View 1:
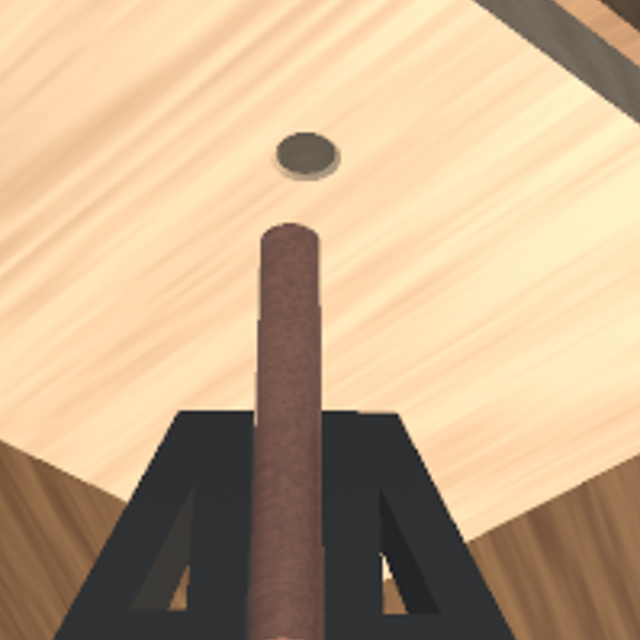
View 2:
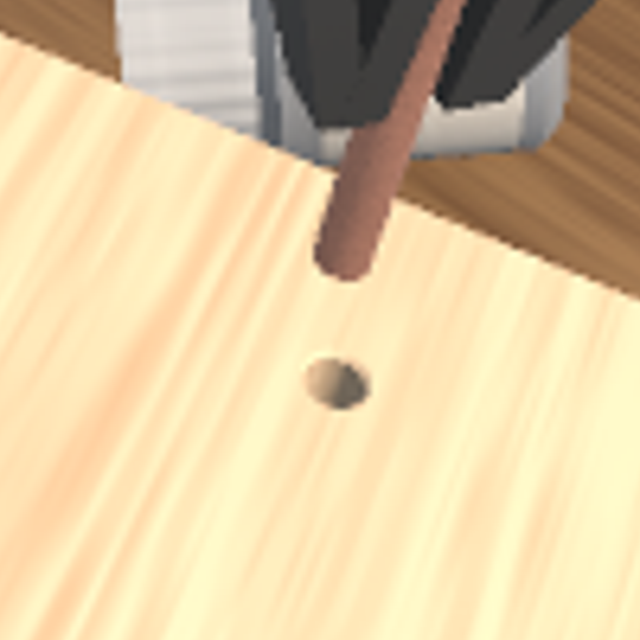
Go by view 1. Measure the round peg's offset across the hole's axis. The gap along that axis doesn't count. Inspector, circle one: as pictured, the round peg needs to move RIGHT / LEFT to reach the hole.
Right
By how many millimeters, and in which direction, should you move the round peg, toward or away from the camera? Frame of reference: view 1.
2.7 mm away from the camera
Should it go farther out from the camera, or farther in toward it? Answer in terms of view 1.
Farther out from the camera, 2.7 mm.
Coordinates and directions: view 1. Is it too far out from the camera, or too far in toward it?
Too far in toward the camera, 2.7 mm.
